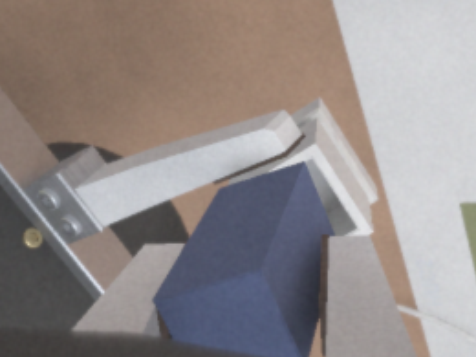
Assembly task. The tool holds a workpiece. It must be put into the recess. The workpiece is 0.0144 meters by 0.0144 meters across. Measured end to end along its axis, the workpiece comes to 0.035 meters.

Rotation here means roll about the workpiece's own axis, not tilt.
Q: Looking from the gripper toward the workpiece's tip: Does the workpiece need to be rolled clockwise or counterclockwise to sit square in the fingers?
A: clockwise
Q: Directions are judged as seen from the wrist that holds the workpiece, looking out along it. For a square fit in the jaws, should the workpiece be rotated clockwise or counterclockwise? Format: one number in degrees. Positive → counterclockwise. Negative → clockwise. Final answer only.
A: -18
